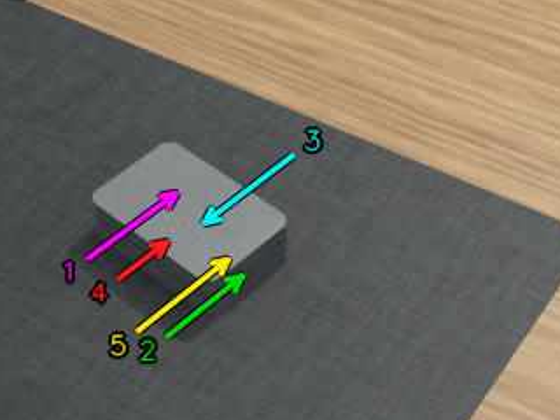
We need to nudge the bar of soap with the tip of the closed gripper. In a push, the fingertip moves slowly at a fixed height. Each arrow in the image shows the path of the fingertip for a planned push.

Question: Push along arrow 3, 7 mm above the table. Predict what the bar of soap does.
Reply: It slides along with almost no turn.
